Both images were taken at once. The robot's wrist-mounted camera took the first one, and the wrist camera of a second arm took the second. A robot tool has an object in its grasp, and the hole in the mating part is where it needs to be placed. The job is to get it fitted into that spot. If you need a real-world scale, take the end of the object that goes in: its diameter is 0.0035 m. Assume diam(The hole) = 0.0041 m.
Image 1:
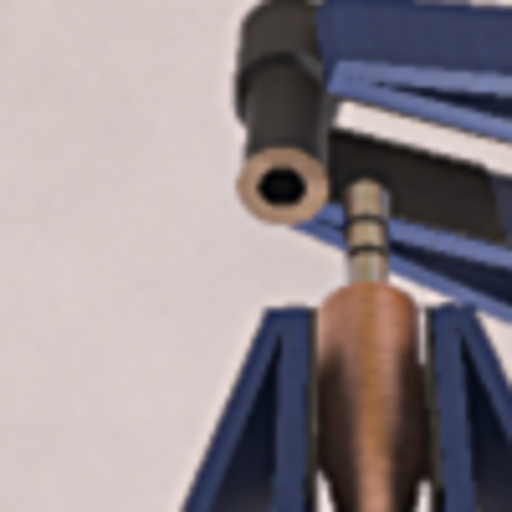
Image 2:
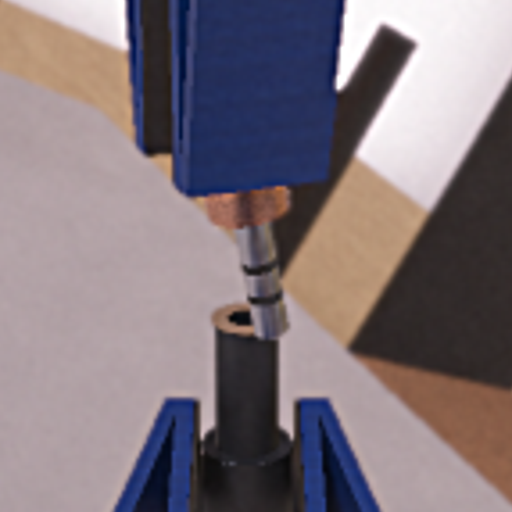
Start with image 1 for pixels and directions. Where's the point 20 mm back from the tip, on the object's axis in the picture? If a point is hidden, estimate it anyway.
(370, 374)
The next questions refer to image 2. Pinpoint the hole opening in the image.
(247, 318)
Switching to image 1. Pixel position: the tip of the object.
(365, 193)
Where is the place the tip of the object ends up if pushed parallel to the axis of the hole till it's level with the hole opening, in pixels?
(364, 185)
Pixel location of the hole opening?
(282, 187)
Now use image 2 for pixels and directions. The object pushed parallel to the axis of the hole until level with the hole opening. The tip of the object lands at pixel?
(272, 345)
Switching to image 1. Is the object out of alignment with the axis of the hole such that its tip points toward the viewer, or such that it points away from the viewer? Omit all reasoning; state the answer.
toward
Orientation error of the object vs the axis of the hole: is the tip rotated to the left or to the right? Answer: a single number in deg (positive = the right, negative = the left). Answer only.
-1
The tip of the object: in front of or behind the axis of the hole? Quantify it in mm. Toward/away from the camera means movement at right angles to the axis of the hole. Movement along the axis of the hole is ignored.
0.4 mm in front
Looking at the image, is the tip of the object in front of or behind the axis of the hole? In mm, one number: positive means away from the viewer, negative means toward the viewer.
-0.4
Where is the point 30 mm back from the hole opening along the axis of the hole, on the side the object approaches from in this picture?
(270, 409)
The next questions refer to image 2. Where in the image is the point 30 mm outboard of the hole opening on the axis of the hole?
(247, 36)
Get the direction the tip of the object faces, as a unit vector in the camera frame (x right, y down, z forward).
[0.17, 0.96, 0.23]
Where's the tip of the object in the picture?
(273, 333)
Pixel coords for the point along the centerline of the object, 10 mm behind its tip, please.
(255, 245)
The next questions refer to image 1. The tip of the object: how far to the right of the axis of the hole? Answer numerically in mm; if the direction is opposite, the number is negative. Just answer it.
6.8
